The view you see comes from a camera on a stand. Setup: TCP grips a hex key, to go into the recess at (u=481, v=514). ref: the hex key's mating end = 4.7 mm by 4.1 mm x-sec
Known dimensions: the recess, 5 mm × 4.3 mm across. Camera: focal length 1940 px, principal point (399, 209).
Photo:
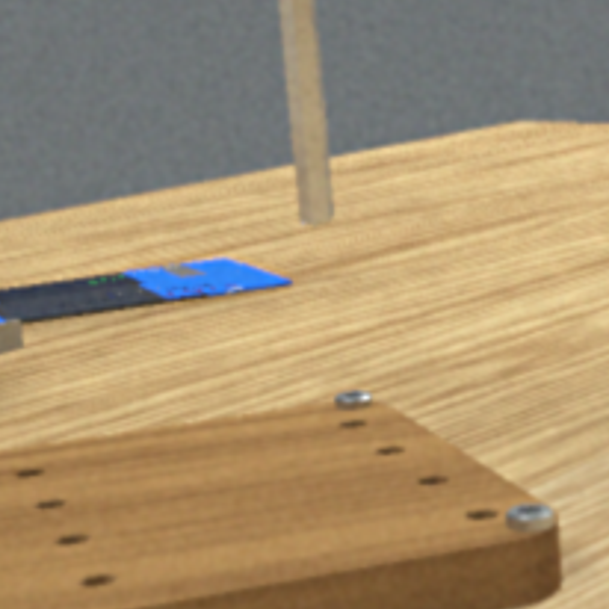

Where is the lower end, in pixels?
(317, 219)
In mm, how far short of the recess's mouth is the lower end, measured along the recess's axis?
43.6 mm
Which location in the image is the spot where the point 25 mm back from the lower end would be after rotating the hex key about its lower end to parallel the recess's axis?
(303, 29)
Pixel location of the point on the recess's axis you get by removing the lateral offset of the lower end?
(461, 202)
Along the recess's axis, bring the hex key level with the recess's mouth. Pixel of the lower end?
(341, 539)
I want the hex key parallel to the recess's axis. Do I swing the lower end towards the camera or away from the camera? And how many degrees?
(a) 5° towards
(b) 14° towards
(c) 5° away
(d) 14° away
b
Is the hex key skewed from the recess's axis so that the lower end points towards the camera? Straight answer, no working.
No
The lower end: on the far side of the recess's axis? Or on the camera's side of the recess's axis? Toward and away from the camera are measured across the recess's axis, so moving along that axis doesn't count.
Camera's side
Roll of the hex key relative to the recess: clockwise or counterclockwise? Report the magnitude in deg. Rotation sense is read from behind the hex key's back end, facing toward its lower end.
Unclear from this view: somewhere between 30° clockwise and 9° counterclockwise. I'd look again from closer, or from another side.
